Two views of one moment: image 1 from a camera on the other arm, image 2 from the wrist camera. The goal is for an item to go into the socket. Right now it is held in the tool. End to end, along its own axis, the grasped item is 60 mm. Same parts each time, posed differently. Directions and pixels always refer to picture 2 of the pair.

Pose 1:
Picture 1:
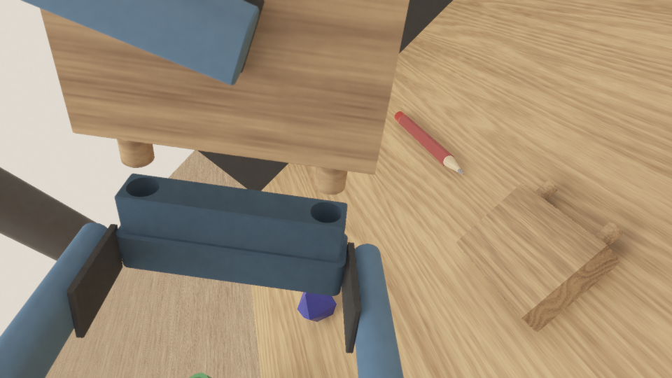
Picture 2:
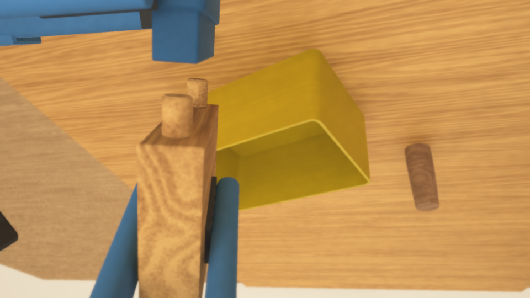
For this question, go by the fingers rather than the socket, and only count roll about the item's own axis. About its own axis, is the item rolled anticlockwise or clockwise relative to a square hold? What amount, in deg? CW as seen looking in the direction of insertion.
0 degrees

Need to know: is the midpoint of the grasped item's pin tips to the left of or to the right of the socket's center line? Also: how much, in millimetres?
0 mm

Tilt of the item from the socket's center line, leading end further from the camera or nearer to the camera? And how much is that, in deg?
0 degrees
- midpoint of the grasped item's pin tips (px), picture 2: [189, 85]

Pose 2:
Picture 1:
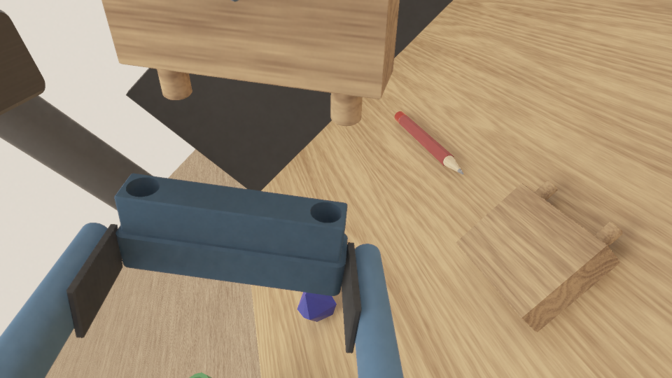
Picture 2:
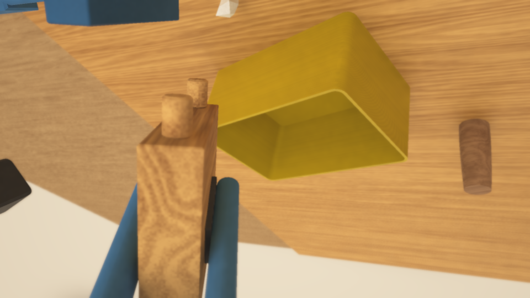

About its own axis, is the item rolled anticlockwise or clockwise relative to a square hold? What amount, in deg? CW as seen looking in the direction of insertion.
0 degrees

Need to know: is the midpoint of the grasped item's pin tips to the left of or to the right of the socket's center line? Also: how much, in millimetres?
right, 17 mm

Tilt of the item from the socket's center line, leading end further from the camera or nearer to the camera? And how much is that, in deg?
further, 5 degrees
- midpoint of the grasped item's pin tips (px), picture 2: [189, 85]

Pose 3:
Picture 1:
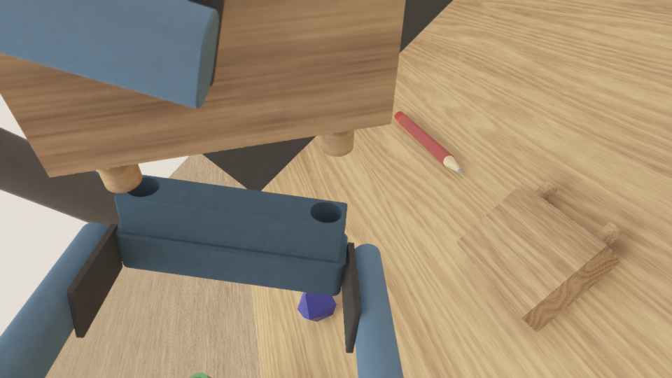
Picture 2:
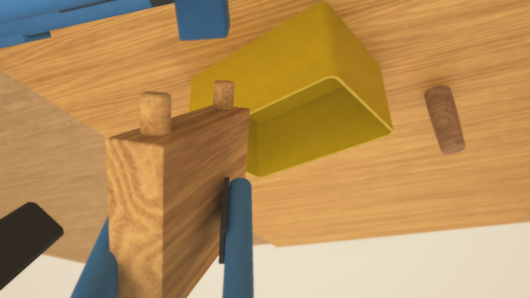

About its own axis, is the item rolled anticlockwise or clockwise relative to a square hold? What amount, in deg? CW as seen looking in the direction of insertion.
anticlockwise, 19 degrees

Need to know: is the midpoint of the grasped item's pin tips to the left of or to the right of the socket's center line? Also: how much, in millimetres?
left, 6 mm

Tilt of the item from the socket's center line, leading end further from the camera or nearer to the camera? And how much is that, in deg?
further, 4 degrees
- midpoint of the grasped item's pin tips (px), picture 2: [196, 86]

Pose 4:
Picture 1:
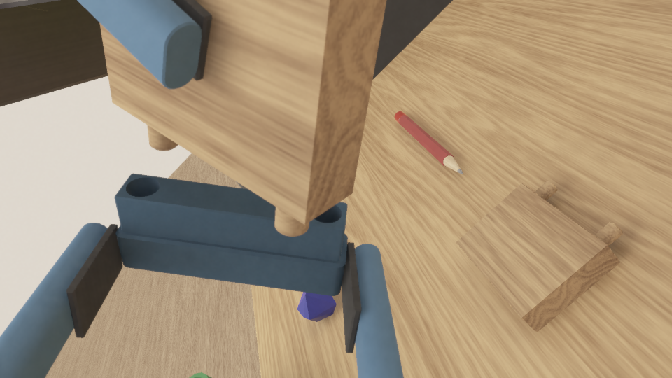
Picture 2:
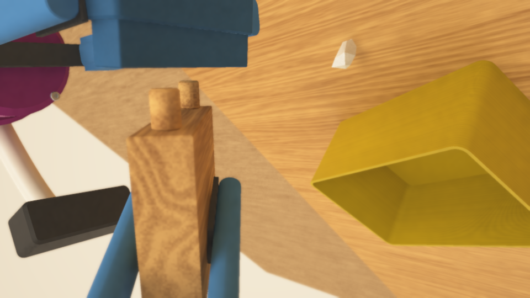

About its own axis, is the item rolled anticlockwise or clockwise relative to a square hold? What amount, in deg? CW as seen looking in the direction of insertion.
0 degrees

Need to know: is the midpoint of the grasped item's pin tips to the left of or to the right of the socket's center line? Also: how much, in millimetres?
left, 2 mm

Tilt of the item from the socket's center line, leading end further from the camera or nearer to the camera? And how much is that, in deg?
further, 2 degrees
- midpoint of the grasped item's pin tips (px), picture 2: [178, 83]
